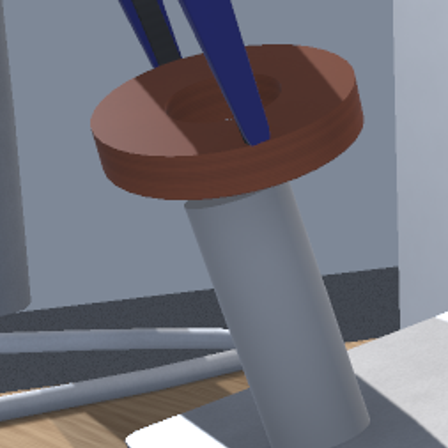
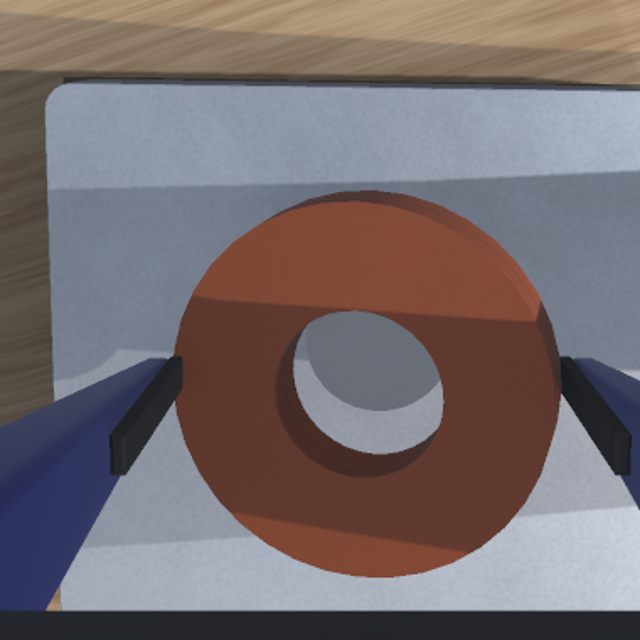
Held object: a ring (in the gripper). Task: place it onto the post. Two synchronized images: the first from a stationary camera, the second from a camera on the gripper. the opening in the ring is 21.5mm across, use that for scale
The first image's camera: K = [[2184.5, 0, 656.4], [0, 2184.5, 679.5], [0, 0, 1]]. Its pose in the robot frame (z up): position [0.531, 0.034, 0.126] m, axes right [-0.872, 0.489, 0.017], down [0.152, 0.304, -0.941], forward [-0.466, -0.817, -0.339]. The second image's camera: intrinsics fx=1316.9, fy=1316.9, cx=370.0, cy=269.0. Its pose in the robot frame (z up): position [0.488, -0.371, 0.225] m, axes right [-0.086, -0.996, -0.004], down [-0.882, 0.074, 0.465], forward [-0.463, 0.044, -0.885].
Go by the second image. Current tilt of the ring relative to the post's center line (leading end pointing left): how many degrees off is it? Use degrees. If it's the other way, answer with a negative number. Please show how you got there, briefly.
Leading end at (373, 375)
10 mm back along its center line: (354, 399)
If it were straight, that would be at (373, 396)
The difference has a component of 19.1 px left
At about 8.22 px/mm, that's 19.1 / 8.22 = 2.3 mm
Its tail end leans asin(2.3 / 10) = 13° that way, so its leading end points right
Answer: -13

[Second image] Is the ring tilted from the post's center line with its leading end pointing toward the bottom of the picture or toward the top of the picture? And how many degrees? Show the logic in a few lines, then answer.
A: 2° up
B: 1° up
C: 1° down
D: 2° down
Leading end at (373, 375)
10 mm back along its center line: (354, 399)
If it were straight, that would be at (373, 396)
The difference has a component of 3.3 px toward the bottom of the picture
At about 7.93 px/mm, that's 3.3 / 7.93 = 0.4 mm
Its tail end leans asin(0.4 / 10) = 2° that way, so its leading end points toward the top of the picture
Answer: A

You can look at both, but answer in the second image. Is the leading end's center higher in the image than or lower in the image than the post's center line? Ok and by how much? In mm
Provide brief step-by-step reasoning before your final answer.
Leading end at (373, 375), post at (379, 340)
Gap along the axis ≈ 8.5 mm
Pushed straight on, it lands at (373, 358)
Its miss has a component of 18.5 px toward the bottom of the picture
Scale that way ≈ 7.19 px/mm
Offset = 18.5 / 7.19 = 2.6 mm
Answer: 2.6 mm lower
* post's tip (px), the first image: (235, 189)
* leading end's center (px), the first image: (234, 141)
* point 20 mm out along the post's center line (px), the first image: (198, 83)
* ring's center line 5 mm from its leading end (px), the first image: (227, 115)
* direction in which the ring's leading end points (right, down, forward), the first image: [0.11, 0.78, 0.61]
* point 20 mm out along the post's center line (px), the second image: (380, 379)
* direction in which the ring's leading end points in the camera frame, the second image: [0.23, -0.22, 0.95]
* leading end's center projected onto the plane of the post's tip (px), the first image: (249, 185)

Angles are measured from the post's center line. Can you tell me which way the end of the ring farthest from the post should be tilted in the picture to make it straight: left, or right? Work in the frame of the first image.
Left

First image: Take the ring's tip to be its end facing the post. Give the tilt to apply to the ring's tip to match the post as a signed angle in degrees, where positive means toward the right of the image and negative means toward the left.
+5°
